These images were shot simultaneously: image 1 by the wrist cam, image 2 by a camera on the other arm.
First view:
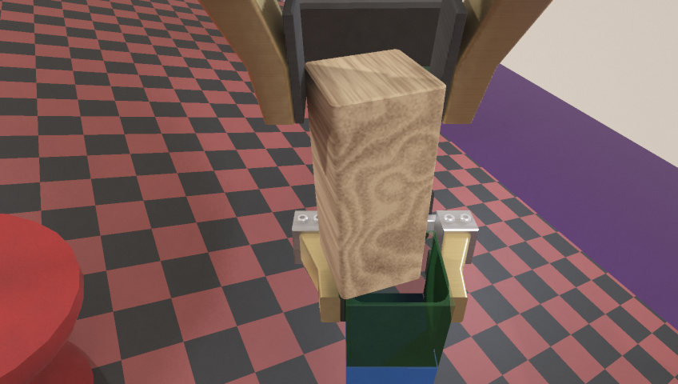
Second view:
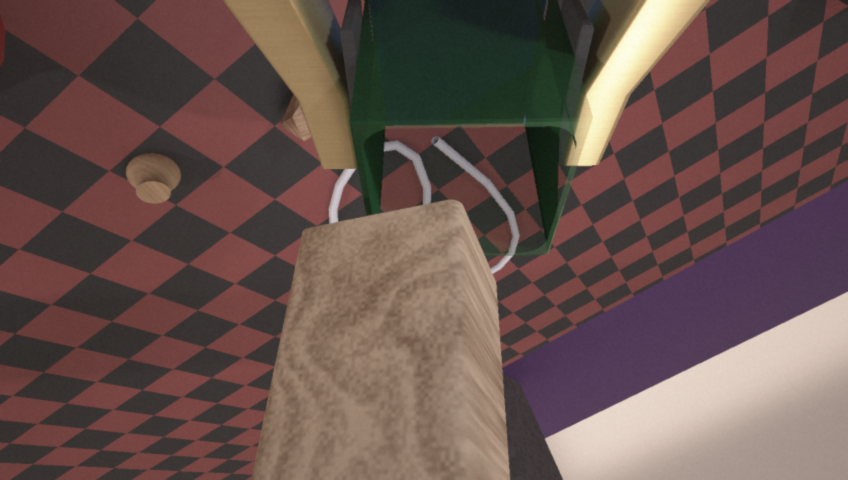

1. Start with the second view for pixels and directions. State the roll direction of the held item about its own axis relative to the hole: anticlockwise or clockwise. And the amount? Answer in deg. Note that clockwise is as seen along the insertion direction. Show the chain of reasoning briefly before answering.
Across its tip, its midline runs from [339, 269] to [478, 246]
Matched to the hole, that would run from [331, 257] to [480, 259]
So it's rolled about 18° anticlockwise
So: 18 deg anticlockwise
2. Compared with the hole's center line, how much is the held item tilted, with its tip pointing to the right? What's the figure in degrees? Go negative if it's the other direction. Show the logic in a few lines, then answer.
Tip at [405, 258]
30 mm back along its center line: [396, 424]
If it were straight, that would be at [402, 424]
The difference has a component of 5.4 px to the left
At about 6.62 px/mm, that's 5.4 / 6.62 = 0.8 mm
Its rear end leans asin(0.8 / 30) = 2° that way, so its tip points to the right
So: +2
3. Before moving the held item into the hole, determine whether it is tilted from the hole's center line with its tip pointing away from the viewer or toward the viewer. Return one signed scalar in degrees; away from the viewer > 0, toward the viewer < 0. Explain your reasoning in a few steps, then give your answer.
If it were straight, the held item would be seen about 56° from end-on
It's seen about 57° from end-on
Its rear end leans 57 - 56 = 1° away from the viewer, so its tip points toward the viewer
So: -1
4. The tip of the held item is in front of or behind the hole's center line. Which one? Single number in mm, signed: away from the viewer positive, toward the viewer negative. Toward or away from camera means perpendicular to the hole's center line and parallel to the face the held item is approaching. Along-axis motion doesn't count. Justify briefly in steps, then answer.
The second view: tip at [405, 258], hole at [465, 200]
The first view: tip at [367, 259], hole at [395, 263]
Let g be the gap along the axis, d the offset away from the second view's camera, and s the offset to the right in the second view
s ≈ -11.3 mm
In the second view it looks 9.9 mm out along the axis: 0.76 g + 0.64 d + 0.05 s = 9.9
In the first view it looks 0.2 mm out along the axis: 0.67 g - 0.73 d + 0.15 s = 0.2
Solving: g = 9.0 mm, d = 5.7 mm
So: +5.7
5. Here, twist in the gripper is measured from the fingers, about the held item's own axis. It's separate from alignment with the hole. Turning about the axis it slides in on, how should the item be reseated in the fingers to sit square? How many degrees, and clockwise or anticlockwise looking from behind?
18 degrees clockwise
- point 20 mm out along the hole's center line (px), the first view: [399, 225]
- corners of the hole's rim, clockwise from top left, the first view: [348, 231], [432, 231], [451, 302], [349, 302]
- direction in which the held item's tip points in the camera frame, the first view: [0.04, 0.79, 0.62]
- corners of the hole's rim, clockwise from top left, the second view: [358, 129], [583, 125], [543, 252], [378, 254]
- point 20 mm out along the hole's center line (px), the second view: [471, 294]
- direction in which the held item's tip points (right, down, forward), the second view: [0.02, -0.81, 0.58]
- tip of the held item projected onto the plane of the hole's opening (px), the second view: [406, 220]
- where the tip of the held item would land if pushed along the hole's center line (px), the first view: [366, 275]
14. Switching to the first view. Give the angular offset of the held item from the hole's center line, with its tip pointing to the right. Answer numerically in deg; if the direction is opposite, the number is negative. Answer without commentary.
+2
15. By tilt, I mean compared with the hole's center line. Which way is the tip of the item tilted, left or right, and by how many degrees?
Right, 2 degrees
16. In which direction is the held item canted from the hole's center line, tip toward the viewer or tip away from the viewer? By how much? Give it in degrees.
0 deg
